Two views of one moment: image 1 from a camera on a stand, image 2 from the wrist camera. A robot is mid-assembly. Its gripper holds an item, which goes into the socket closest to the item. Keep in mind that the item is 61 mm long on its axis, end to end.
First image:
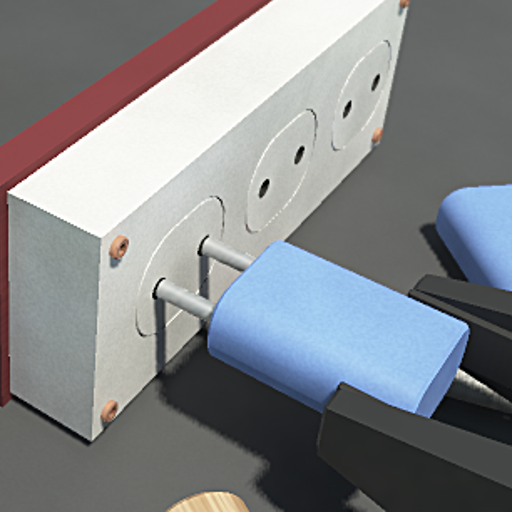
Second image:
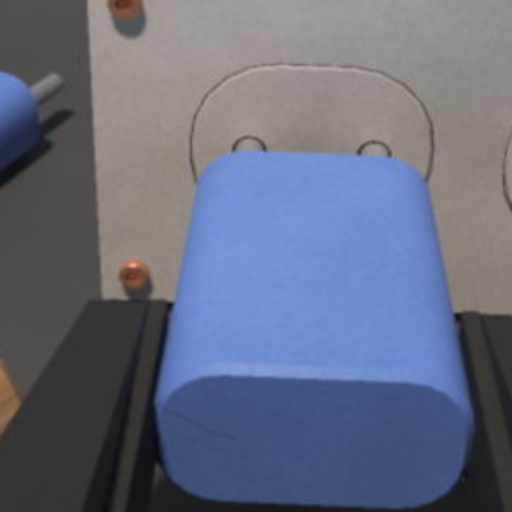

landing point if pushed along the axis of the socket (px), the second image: (311, 151)
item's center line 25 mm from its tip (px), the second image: (312, 243)
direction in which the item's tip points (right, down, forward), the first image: [-0.80, -0.34, 0.50]
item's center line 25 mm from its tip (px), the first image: (280, 312)
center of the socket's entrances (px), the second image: (311, 154)
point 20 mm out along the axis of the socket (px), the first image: (258, 304)
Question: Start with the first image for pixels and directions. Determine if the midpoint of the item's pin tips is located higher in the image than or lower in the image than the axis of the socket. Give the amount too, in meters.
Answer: higher, 0.0004 m
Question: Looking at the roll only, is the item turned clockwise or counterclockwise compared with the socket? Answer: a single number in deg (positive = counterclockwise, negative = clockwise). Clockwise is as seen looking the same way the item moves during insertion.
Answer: 0
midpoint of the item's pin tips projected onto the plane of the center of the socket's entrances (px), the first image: (182, 264)
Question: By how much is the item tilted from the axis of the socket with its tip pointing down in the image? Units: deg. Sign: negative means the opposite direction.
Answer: 0
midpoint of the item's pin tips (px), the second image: (311, 151)
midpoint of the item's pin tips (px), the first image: (182, 265)
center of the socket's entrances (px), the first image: (181, 266)
